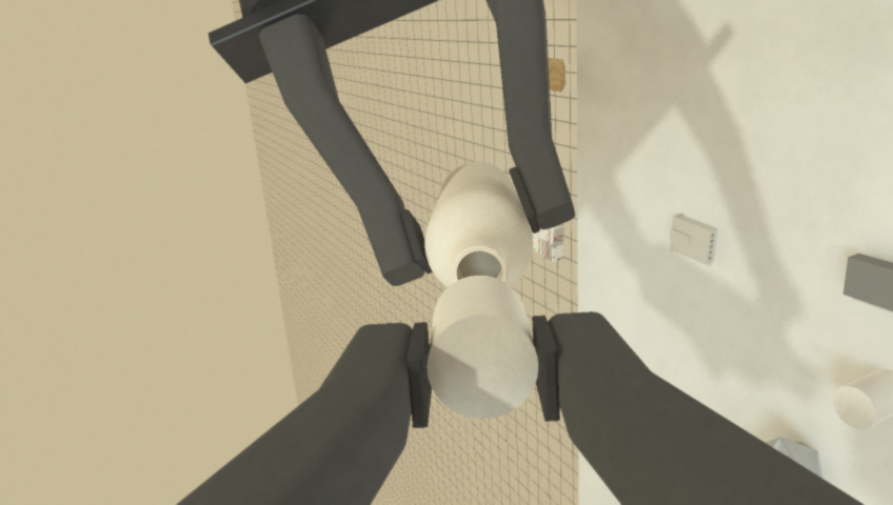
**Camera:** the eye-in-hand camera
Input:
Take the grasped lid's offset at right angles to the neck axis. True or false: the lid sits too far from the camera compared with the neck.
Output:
True
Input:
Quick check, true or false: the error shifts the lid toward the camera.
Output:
False
